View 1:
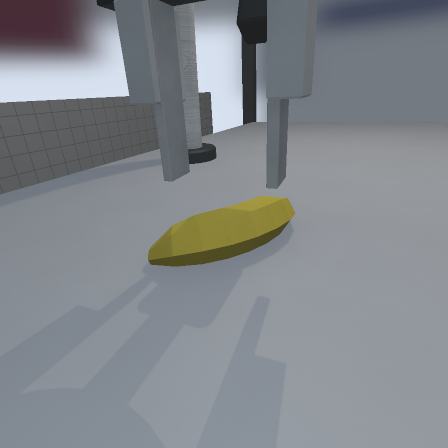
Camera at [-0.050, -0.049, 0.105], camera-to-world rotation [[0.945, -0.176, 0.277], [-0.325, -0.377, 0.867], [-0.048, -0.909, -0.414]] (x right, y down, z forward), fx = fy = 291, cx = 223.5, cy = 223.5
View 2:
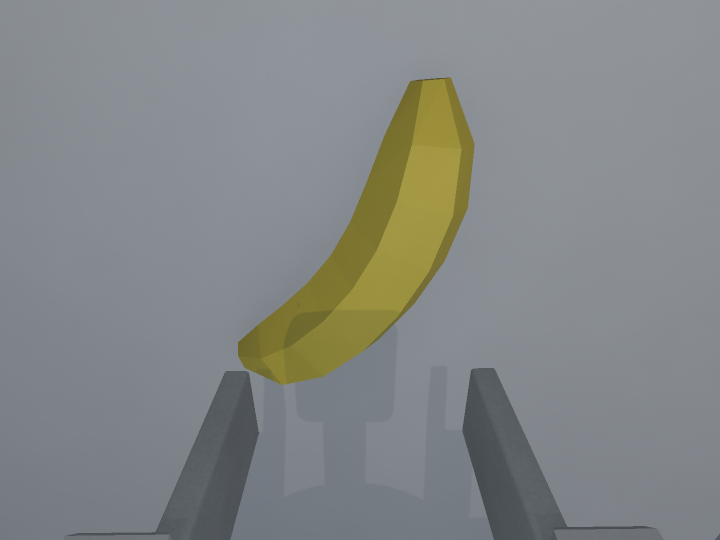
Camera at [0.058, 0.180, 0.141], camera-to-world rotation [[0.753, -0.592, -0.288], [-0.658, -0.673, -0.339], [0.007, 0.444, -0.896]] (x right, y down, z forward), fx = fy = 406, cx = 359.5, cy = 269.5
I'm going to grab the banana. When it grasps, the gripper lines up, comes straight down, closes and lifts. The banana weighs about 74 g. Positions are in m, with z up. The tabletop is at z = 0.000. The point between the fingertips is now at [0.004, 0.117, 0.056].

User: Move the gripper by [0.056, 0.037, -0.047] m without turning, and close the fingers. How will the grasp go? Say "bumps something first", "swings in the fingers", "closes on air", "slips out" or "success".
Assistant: success

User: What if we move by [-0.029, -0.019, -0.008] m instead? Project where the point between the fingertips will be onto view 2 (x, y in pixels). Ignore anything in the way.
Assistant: [332, 461]

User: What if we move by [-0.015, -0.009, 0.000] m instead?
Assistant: [340, 444]

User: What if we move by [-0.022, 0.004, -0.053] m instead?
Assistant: [313, 327]

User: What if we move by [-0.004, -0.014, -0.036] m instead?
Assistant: [376, 356]

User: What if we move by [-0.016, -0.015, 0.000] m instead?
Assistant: [353, 455]

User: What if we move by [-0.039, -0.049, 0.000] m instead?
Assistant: [368, 537]
